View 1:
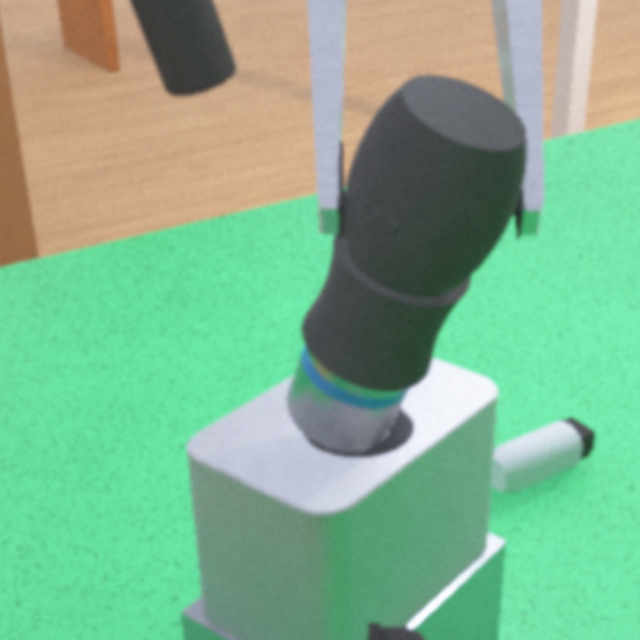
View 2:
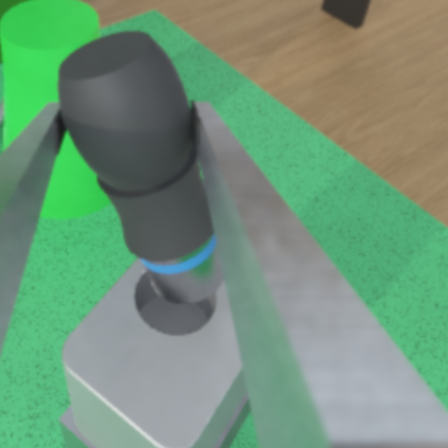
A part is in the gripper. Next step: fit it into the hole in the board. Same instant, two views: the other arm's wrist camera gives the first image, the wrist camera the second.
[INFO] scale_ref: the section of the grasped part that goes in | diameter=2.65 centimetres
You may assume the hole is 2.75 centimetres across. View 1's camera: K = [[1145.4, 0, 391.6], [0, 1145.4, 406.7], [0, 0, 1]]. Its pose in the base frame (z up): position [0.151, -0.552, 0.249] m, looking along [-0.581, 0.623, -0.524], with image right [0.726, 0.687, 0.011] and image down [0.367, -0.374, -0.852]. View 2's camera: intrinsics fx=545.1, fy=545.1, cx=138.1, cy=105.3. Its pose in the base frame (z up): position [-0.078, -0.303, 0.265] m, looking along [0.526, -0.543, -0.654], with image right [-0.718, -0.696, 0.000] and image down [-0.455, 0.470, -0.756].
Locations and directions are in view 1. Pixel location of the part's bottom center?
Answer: (337, 413)
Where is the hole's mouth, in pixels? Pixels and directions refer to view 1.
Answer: (358, 426)
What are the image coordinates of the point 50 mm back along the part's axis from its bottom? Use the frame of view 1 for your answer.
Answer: (405, 251)
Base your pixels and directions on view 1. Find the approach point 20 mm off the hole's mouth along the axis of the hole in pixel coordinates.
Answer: (357, 355)
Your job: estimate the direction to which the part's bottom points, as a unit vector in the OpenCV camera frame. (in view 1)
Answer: [-0.32, 0.70, 0.64]
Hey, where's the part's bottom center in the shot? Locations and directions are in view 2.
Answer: (189, 272)
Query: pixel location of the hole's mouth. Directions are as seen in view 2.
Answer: (175, 295)
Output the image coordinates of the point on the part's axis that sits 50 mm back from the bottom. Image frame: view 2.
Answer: (144, 157)
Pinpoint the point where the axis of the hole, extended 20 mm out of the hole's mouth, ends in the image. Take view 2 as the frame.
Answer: (177, 261)
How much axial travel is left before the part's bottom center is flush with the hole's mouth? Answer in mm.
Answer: 6.5 mm
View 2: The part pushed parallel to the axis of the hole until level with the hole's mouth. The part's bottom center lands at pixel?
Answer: (188, 283)
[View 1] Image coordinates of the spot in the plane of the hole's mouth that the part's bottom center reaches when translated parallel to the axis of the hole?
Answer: (337, 435)
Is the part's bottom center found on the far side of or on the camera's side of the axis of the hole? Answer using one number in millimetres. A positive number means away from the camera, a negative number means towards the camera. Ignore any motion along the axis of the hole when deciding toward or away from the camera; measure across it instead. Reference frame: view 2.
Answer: 5.1
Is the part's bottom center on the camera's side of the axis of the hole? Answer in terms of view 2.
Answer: no
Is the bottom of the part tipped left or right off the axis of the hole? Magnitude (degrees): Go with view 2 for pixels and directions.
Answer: right, 19°
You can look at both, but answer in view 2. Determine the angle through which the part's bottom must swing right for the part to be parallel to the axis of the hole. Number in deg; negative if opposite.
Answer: -19
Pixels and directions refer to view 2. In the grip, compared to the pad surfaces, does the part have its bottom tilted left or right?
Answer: right
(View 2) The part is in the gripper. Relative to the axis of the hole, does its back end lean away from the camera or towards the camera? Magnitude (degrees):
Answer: away, 8°
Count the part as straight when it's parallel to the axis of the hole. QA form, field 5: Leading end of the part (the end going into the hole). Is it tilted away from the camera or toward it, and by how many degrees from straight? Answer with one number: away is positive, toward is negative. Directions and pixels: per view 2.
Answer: -8°
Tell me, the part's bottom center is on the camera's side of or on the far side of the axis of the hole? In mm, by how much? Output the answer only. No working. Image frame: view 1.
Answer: camera's side, 4.3 mm
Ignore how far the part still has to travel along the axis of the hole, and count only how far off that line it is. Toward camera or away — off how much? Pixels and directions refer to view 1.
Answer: 4.3 mm toward the camera.
